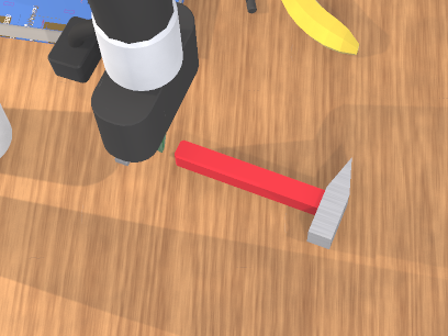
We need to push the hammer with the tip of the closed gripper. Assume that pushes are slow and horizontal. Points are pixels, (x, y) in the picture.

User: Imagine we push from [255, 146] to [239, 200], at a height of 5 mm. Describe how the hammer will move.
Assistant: It slides, and turns counterclockwise by about 25° (seen from above).

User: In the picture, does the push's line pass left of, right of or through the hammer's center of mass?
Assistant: Left of it

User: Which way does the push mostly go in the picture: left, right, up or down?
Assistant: down
